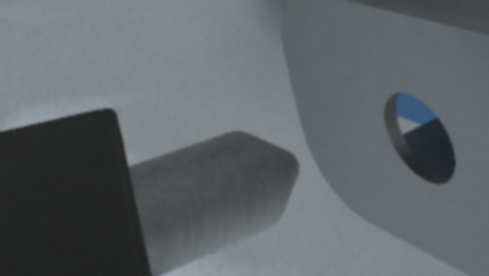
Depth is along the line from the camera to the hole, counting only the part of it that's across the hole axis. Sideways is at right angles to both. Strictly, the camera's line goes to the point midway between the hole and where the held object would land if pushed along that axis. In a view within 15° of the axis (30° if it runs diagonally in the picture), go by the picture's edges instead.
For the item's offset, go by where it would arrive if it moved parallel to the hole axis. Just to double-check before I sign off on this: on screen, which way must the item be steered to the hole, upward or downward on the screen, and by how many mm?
Downward, 3.7 mm
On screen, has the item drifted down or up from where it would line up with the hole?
Up
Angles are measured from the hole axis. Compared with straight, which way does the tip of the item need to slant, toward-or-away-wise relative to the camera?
Toward the camera
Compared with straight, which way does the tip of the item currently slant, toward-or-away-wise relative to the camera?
Away from the camera
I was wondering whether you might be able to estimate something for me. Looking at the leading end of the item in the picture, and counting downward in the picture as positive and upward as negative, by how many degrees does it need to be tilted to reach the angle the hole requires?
-3°
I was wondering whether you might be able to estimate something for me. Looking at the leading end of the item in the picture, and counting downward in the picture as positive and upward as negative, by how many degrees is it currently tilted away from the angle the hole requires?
+3°
